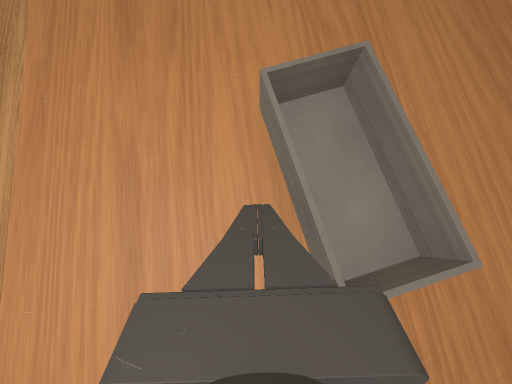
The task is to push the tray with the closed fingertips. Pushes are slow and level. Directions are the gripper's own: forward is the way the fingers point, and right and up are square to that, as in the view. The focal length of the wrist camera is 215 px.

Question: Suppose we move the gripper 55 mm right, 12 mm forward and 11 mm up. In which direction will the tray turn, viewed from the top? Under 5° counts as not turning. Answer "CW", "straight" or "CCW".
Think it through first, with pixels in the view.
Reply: The push goes from (257, 211) to (340, 185).
In the view, it goes mostly right.
The center of mass is at (342, 170). Projected to the push's height, it's at (351, 163).
The push's line passes below the center of mass.
Pushing right, below the center of mass, turns it counterclockwise.
Answer: CCW
